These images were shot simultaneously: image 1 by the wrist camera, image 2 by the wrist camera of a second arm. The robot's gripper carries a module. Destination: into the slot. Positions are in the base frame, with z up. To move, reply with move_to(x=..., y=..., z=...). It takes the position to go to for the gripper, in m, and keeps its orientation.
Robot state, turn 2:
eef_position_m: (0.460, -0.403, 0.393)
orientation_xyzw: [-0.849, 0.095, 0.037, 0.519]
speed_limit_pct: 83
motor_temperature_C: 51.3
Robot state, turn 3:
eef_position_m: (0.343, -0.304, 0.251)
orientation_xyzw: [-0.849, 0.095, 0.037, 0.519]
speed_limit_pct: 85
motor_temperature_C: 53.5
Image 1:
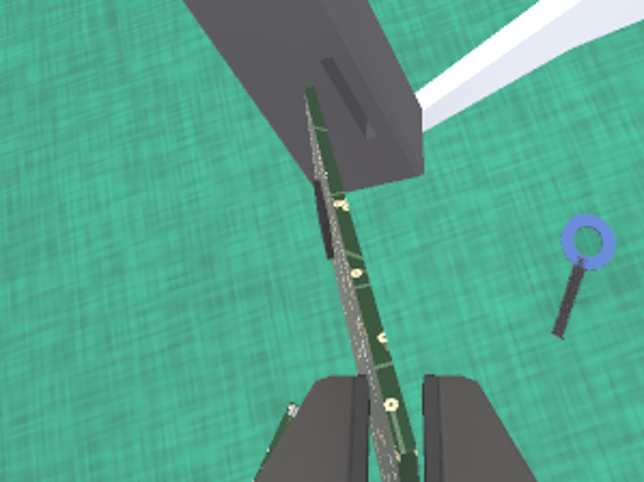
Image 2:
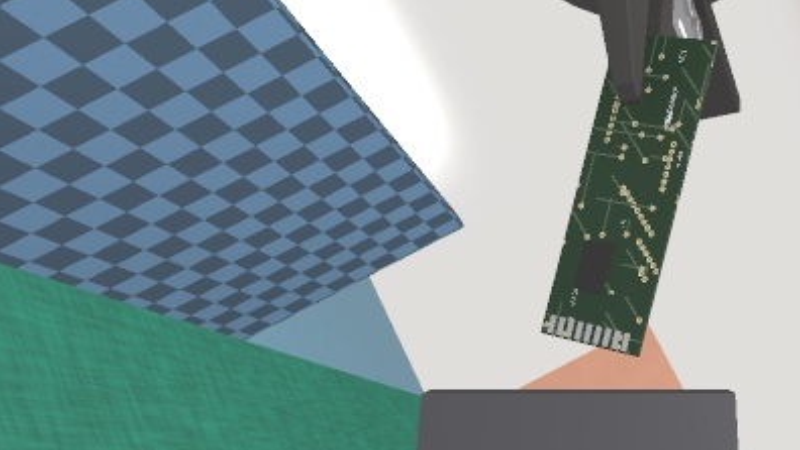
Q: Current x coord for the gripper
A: 0.343 m
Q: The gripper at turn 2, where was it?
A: (0.460, -0.403, 0.393)
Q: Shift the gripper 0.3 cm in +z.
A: move_to(x=0.343, y=-0.304, z=0.254)
